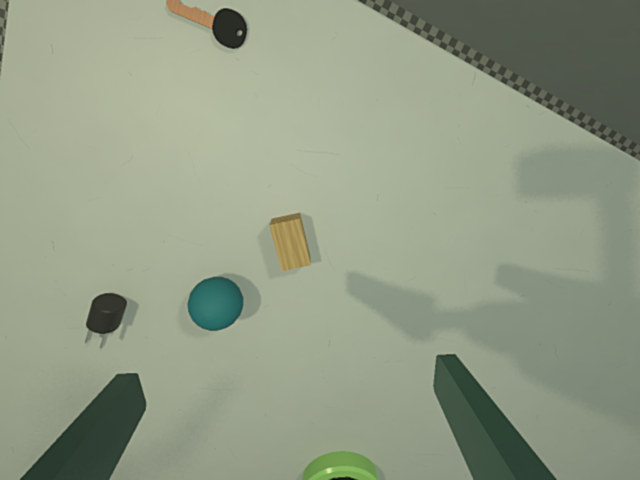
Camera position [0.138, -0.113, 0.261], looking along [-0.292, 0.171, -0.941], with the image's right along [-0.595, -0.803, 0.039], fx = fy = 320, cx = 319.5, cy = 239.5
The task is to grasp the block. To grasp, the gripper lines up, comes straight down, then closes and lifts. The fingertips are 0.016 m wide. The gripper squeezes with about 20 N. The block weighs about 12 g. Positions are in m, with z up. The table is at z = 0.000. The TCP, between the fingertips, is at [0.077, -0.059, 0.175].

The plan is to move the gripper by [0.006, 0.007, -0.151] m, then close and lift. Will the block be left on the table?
Yes.

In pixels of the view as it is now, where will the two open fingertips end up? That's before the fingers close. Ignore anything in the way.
[224, 238] and [351, 231]

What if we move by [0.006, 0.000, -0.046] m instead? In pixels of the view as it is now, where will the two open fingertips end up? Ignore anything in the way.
[180, 304] and [391, 293]

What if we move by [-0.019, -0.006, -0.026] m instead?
[217, 361] and [446, 348]
